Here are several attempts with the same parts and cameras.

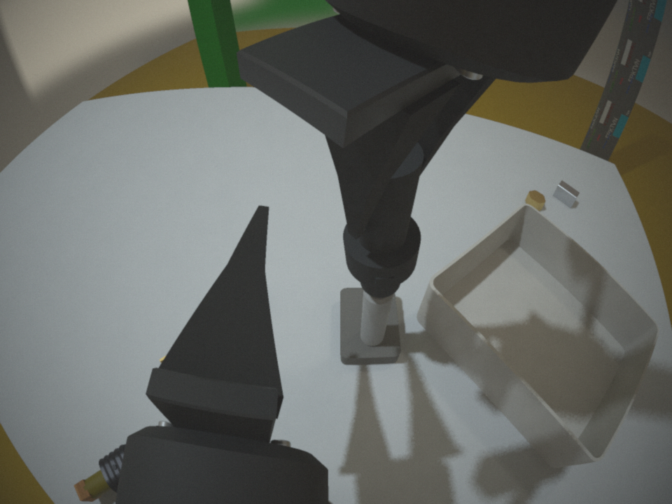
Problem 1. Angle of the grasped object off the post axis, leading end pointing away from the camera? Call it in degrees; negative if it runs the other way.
4

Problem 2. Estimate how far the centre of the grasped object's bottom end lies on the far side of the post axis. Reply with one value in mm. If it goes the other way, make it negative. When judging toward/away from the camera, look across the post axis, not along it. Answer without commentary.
0
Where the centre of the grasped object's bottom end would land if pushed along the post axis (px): [379, 289]
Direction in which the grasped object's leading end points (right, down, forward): [0.11, 0.57, 0.82]
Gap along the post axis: 10 mm

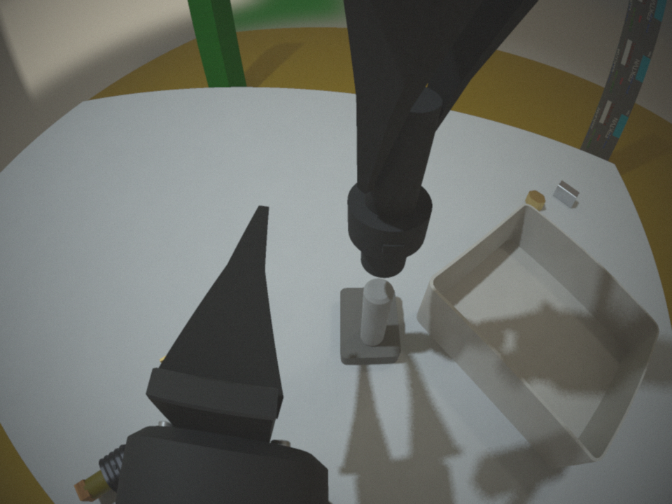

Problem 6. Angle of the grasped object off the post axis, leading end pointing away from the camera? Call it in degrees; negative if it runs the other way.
0

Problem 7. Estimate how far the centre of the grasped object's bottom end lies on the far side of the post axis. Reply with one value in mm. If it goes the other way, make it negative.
0
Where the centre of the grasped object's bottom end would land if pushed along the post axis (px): [379, 289]
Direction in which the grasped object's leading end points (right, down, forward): [0.05, 0.62, 0.78]
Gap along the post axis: 28 mm

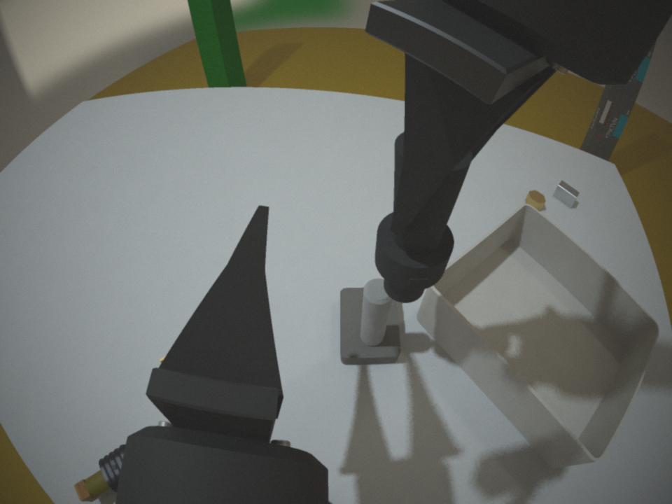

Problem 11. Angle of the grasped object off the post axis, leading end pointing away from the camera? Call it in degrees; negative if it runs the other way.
0

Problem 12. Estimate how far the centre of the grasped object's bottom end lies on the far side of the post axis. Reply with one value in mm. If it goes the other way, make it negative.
-1
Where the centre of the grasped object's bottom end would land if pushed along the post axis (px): [401, 295]
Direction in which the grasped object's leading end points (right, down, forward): [0.05, 0.62, 0.78]
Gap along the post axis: 11 mm

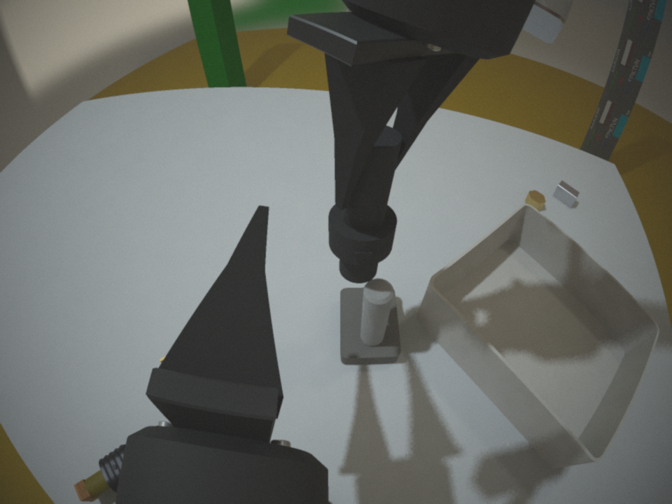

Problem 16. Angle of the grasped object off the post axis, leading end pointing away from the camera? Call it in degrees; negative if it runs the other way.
-6

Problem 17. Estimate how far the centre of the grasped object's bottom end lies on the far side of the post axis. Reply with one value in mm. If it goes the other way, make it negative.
12
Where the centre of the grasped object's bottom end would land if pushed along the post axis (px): [358, 270]
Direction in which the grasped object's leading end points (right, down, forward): [0.00, 0.69, 0.72]
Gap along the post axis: 1 mm
